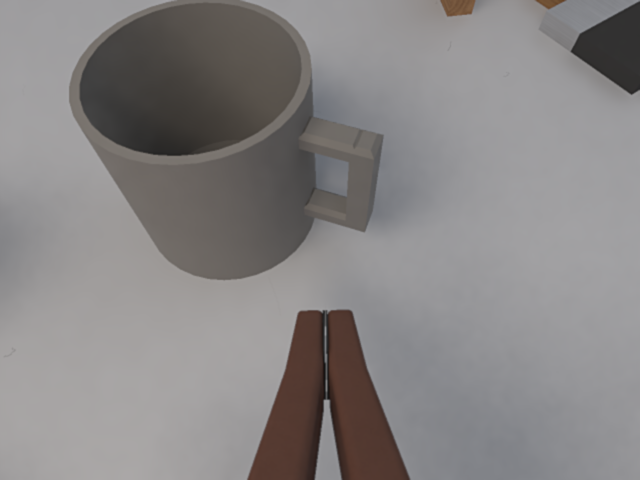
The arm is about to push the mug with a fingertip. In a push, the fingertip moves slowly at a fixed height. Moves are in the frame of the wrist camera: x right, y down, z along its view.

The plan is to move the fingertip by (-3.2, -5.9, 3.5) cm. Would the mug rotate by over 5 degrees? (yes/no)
no

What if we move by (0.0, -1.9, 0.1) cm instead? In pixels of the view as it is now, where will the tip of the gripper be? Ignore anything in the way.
(325, 271)

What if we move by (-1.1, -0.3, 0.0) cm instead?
(288, 323)

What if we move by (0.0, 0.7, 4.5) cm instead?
(324, 329)

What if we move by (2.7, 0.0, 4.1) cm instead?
(392, 312)

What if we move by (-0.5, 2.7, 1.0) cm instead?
(310, 410)

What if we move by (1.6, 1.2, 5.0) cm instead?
(362, 338)

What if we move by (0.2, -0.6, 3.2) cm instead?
(328, 299)
